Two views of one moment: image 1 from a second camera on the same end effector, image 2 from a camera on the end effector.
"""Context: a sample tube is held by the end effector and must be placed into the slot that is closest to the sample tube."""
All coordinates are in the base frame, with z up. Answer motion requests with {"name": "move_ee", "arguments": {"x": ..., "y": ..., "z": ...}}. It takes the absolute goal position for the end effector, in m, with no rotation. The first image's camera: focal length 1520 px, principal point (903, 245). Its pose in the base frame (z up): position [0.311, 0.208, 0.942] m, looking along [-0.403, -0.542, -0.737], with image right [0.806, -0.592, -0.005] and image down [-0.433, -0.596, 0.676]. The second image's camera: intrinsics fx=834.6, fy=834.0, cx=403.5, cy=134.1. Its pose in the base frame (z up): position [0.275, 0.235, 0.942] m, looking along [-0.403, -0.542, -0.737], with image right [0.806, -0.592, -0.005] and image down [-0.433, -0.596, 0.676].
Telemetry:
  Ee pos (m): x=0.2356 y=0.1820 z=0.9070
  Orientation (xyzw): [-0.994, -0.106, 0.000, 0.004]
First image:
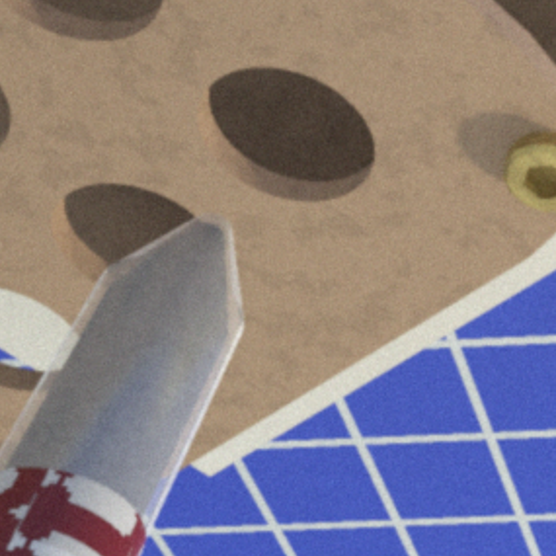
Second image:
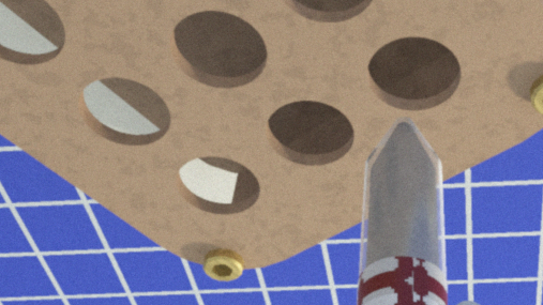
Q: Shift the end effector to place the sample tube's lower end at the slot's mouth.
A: {"name": "move_ee", "arguments": {"x": 0.2360, "y": 0.1804, "z": 0.8965}}
